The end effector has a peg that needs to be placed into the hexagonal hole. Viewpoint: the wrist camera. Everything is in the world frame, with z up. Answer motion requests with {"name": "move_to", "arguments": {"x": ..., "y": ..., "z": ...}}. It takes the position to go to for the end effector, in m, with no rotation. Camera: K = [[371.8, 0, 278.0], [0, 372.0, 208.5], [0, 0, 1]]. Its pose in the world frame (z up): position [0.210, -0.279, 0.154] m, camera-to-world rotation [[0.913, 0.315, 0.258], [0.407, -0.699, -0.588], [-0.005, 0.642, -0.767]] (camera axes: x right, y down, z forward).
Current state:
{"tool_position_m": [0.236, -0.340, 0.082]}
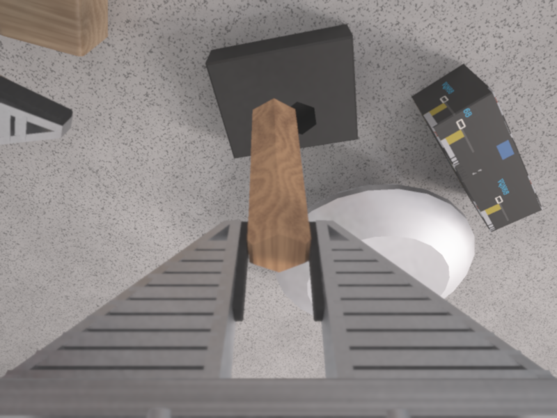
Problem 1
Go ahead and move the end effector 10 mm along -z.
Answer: {"name": "move_to", "arguments": {"x": 0.236, "y": -0.340, "z": 0.072}}
